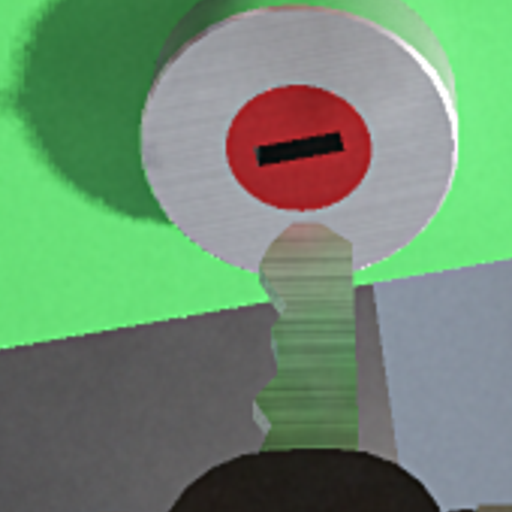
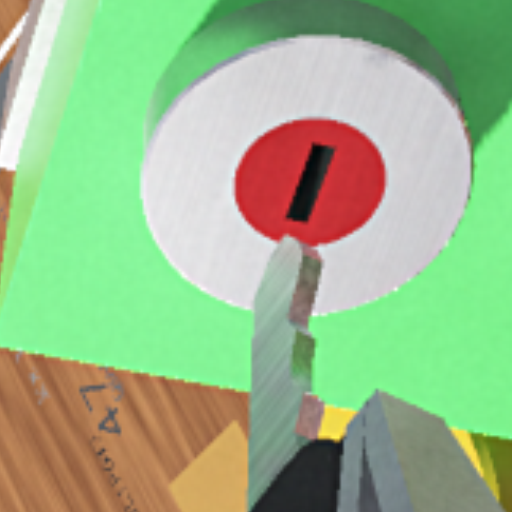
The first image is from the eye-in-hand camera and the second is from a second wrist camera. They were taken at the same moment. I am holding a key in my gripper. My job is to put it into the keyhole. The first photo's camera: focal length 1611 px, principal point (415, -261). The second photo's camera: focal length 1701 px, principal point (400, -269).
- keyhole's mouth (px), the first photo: (298, 148)
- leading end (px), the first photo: (305, 231)
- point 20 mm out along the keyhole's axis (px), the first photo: (284, 280)
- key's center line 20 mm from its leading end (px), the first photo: (304, 391)
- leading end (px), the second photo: (288, 248)
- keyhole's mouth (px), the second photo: (310, 183)
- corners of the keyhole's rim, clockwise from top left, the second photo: (312, 142), (336, 147), (307, 223), (284, 218)
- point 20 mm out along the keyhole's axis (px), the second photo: (328, 325)
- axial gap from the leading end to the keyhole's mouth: 9.8 mm
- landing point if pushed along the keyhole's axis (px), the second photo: (281, 183)
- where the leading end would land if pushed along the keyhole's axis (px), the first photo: (311, 169)
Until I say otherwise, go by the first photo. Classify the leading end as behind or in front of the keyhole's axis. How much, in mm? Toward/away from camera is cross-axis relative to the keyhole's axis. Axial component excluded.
2.3 mm behind
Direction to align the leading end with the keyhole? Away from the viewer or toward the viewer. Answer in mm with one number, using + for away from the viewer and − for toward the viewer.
-2.3
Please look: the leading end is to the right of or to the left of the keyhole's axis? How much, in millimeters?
1.5 mm right
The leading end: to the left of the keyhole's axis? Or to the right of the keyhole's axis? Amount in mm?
1.5 mm right
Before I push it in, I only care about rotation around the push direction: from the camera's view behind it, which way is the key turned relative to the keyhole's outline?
Clockwise
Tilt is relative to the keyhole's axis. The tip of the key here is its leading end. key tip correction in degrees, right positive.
3.4
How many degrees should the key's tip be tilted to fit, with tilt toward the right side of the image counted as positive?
3.4°
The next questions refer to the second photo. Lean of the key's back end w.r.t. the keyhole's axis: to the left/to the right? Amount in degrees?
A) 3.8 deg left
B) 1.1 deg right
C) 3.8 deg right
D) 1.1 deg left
A
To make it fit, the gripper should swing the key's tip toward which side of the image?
Left
